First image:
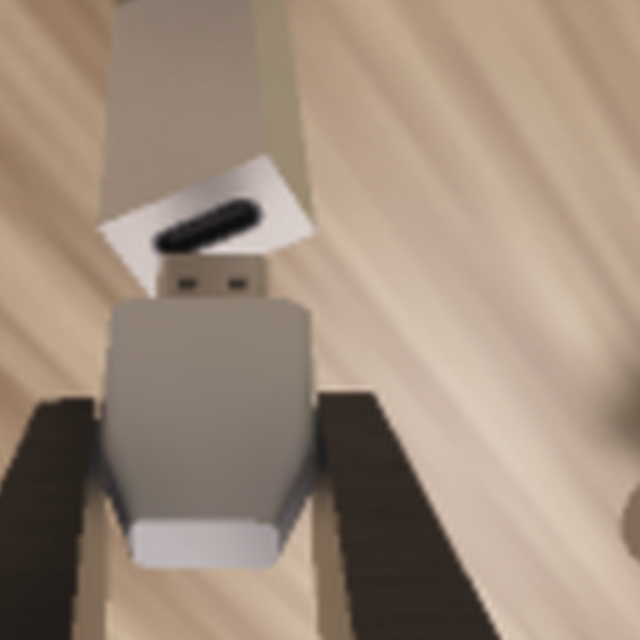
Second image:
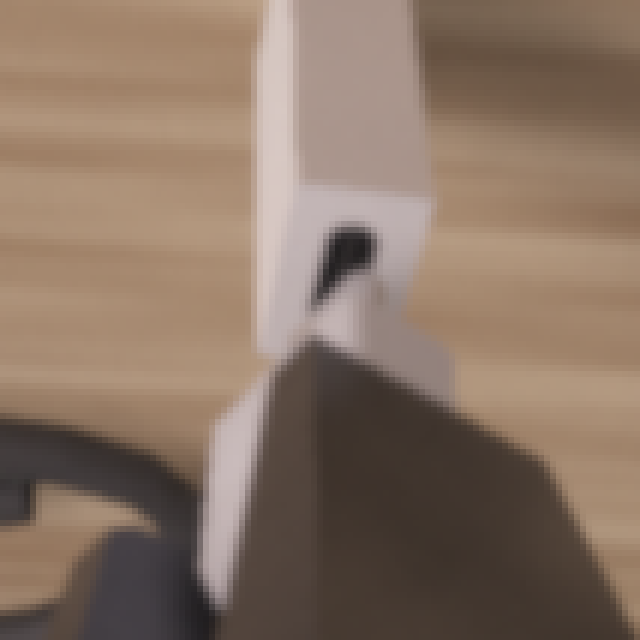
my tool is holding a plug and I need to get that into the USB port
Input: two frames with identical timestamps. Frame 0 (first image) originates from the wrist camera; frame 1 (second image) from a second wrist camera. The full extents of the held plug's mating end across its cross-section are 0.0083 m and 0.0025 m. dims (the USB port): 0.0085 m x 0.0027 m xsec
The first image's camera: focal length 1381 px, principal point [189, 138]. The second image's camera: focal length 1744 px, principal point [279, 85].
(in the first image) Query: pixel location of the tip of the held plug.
[213, 262]
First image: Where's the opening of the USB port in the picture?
[207, 229]
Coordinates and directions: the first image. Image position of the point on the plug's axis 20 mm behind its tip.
[206, 489]
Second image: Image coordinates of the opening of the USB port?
[342, 279]
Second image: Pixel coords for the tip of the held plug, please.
[334, 316]
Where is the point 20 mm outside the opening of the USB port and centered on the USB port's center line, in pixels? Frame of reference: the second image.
[356, 534]
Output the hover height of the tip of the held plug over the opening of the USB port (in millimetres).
3 mm
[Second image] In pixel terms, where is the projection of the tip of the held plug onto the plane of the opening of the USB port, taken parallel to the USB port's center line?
[332, 280]
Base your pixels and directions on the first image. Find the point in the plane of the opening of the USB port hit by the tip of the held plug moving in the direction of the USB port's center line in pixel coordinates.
[212, 234]
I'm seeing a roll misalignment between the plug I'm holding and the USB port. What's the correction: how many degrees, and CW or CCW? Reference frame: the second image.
27.3° CCW
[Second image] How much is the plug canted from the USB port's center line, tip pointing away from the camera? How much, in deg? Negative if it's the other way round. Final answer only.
5.5
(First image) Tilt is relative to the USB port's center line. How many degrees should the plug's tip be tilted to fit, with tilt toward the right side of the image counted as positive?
-2.7°
